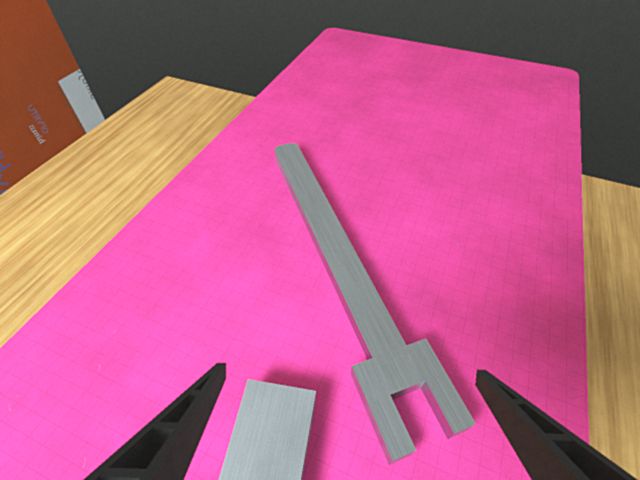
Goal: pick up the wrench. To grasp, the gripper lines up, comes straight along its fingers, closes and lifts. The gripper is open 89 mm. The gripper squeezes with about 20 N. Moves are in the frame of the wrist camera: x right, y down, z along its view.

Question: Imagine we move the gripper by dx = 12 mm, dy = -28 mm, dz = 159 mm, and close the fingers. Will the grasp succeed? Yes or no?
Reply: No

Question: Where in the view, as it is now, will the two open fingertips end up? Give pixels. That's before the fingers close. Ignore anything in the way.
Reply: (292, 263) and (407, 266)
